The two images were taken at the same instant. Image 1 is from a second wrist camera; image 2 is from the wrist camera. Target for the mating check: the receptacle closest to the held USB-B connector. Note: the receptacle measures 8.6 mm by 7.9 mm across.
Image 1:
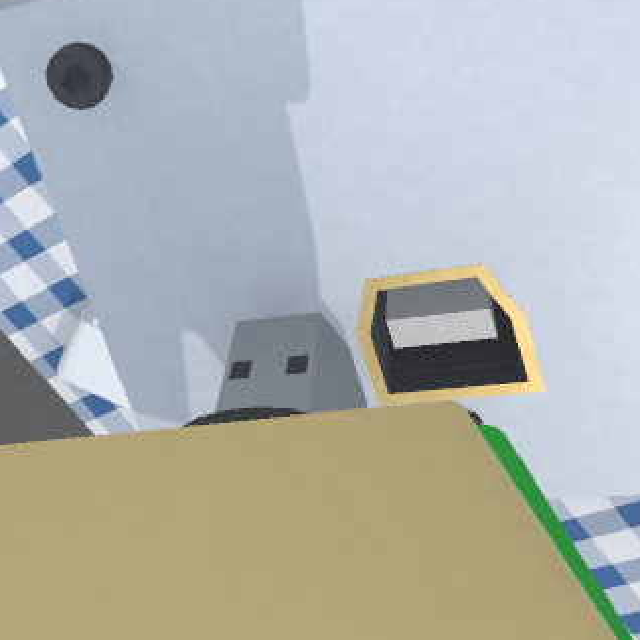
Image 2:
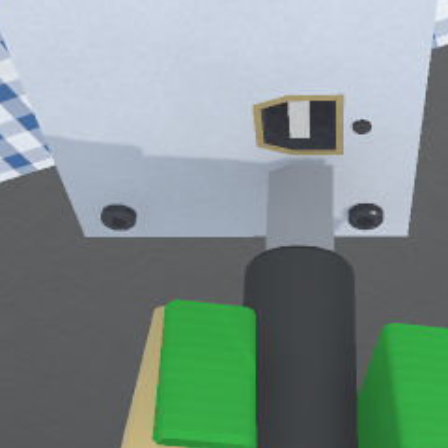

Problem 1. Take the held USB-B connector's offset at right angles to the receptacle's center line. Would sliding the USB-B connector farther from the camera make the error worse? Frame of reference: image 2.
Yes
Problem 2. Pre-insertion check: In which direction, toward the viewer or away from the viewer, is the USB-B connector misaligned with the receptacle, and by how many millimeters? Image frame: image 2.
Away from the viewer, 9.6 mm
